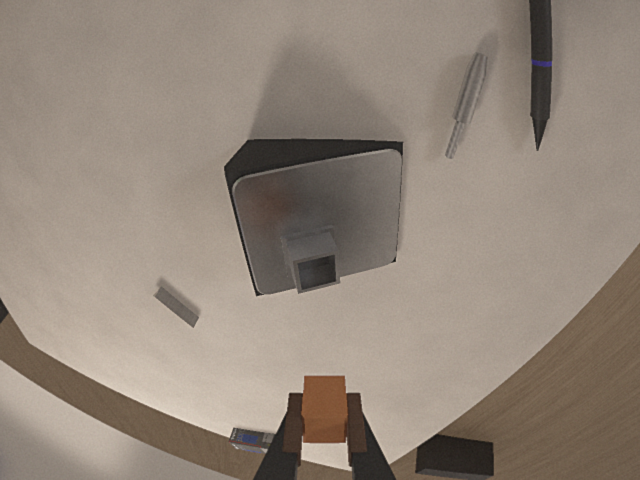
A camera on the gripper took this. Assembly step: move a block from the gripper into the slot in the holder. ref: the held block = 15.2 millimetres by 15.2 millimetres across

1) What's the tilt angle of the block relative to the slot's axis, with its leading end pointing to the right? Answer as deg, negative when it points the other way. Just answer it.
11
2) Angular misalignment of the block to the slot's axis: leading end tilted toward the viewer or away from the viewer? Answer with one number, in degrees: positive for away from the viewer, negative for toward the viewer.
22
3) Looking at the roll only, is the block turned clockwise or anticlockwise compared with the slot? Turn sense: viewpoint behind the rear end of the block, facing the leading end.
clockwise
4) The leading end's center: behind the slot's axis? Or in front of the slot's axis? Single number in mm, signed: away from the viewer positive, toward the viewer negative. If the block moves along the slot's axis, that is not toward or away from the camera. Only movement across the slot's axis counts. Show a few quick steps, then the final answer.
Leading end at (324, 388), slot at (317, 272)
Gap along the axis ≈ 43.8 mm
Pushed straight in, it lands at (298, 308)
Its miss has a component of 27.6 px away from the viewer
Scale that way ≈ 1.54 px/mm
Offset = 27.6 / 1.54 = 17.9 mm
So: 17.9
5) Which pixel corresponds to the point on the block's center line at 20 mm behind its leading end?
(324, 426)
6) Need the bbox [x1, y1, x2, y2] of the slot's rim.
[297, 254, 336, 290]
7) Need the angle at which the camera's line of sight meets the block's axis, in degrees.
42 degrees
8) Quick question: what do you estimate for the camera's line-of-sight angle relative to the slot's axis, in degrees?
44 degrees
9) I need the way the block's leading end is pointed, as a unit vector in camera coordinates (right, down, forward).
[0.00, -0.34, 0.94]
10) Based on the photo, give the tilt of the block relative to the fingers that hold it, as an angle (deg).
0 degrees
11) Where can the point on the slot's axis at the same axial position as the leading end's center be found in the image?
(350, 353)
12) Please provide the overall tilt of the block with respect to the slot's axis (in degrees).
24 degrees
